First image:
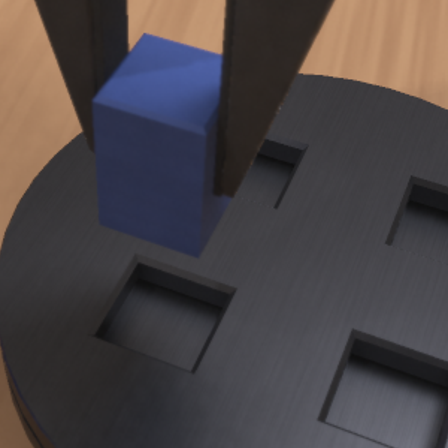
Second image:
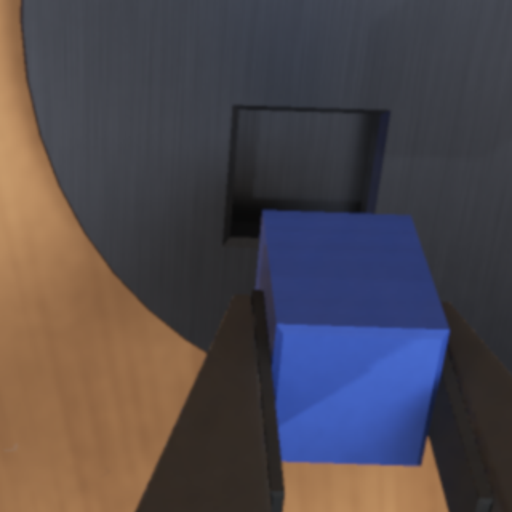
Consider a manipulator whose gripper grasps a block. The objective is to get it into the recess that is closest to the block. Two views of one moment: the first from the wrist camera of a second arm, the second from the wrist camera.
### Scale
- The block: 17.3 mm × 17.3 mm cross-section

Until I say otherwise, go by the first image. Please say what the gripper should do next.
Shift the block 0.7 mm left. Then slide it straight in.

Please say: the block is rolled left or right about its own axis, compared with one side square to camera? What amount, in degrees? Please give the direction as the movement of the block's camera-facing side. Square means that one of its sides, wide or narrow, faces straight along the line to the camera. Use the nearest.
Left, 23 deg
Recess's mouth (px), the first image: [163, 310]
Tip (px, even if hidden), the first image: [170, 208]
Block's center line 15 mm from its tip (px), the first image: [171, 140]
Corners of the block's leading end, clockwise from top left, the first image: [146, 163], [232, 191], [196, 257], [105, 226]
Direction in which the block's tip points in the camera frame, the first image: [-0.02, 0.66, 0.75]
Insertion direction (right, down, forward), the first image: [-0.02, 0.66, 0.75]
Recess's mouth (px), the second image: [303, 181]
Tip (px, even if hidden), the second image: [327, 275]
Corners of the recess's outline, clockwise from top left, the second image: [239, 112], [381, 117], [362, 245], [230, 240]
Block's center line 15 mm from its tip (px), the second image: [340, 340]
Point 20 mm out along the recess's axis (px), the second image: [316, 248]
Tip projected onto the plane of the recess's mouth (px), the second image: [308, 179]
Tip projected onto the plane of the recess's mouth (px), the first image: [167, 310]
